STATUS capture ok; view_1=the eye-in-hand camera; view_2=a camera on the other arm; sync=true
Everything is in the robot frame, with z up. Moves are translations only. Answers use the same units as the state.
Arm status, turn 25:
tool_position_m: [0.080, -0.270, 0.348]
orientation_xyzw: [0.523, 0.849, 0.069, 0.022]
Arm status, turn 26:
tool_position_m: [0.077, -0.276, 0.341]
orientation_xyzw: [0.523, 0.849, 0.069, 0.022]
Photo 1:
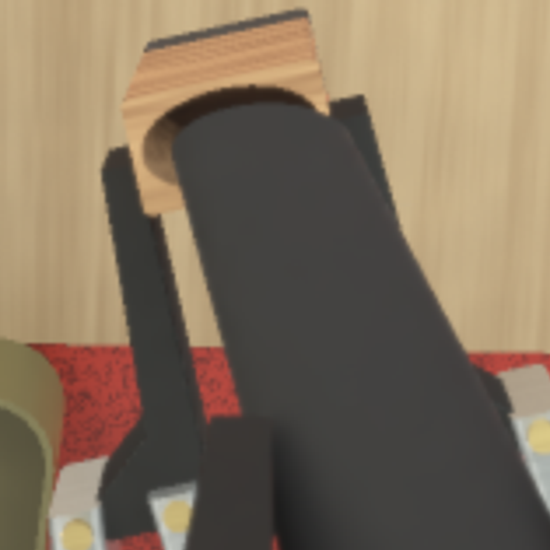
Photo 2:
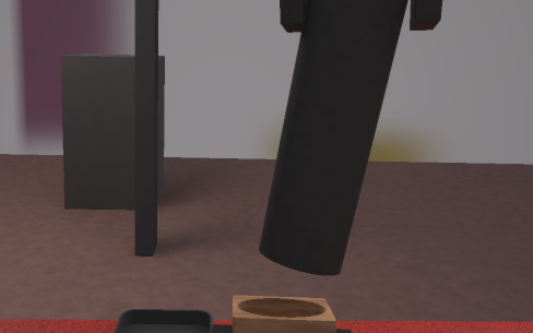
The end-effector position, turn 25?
[0.080, -0.270, 0.348]
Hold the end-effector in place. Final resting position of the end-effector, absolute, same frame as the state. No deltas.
[0.077, -0.276, 0.341]
